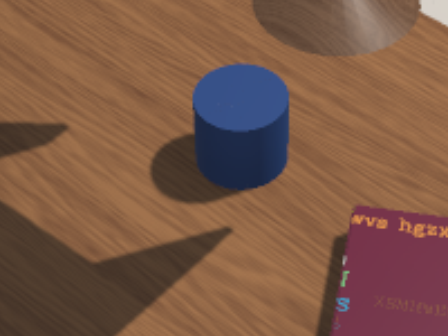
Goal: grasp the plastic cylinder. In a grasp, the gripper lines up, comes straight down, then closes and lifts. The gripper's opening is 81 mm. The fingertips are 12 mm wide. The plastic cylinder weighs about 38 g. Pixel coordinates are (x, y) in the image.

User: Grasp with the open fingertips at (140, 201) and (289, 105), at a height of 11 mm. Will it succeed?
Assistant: Yes
